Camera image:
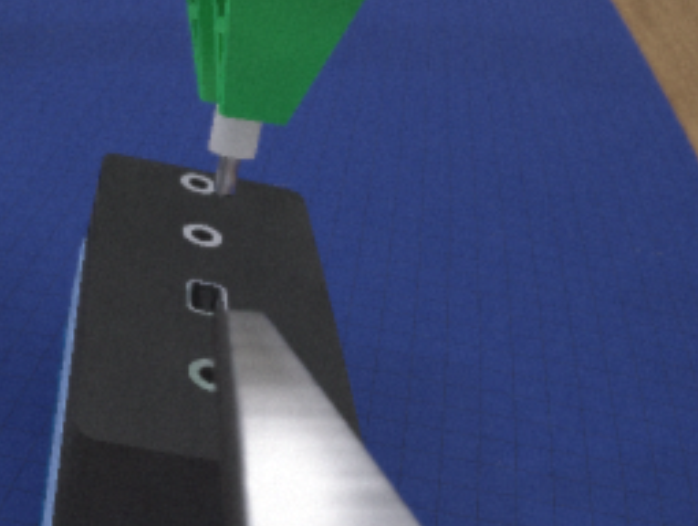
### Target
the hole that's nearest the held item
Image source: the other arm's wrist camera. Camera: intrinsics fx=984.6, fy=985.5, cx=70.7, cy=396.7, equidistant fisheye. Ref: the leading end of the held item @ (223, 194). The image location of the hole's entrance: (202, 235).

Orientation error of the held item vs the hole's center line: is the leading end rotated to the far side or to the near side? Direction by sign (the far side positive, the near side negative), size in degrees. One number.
-11
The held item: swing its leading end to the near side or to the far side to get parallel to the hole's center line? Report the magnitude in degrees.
11° to the far side
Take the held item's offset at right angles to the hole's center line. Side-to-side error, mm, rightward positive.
2.1 mm
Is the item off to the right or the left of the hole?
It's off to the right.
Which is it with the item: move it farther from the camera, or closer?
Move it farther from the camera, 6.1 mm.
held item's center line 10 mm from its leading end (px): (230, 156)
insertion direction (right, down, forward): [-0.17, 0.75, 0.64]
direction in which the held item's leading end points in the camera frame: [-0.14, 0.87, 0.48]
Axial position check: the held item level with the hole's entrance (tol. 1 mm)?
no
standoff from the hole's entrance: 0.0164 m
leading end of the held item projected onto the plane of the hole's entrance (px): (207, 248)
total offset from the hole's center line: 0.0064 m
